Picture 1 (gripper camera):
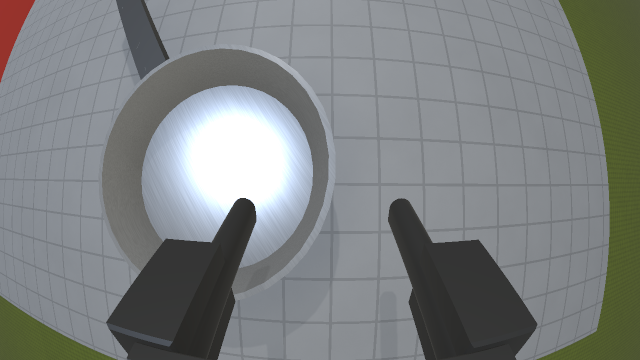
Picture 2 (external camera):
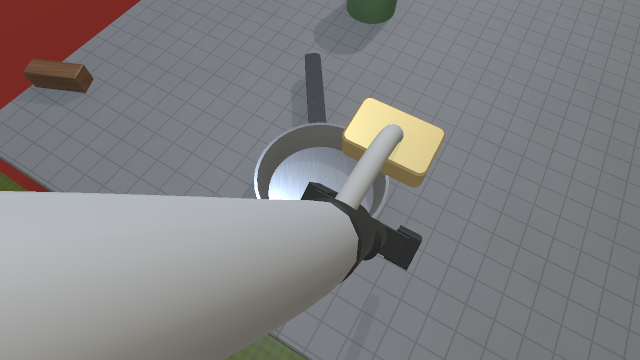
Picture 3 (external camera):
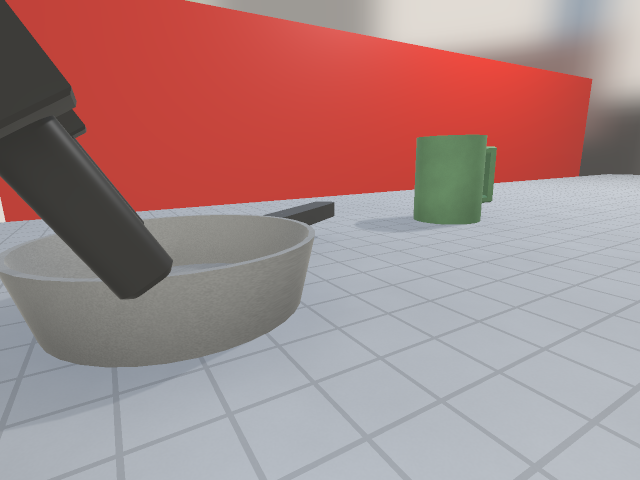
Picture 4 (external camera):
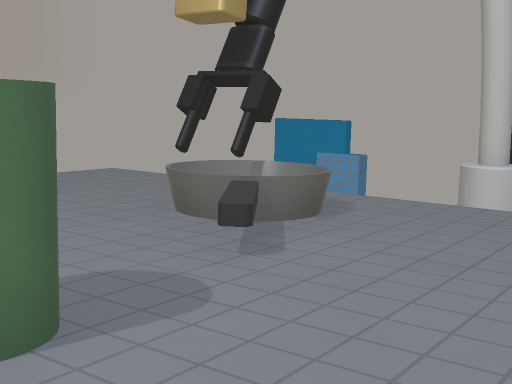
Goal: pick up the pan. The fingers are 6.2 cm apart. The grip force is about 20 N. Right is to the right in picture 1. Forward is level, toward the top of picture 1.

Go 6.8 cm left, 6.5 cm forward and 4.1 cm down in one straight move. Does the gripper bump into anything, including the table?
Yes
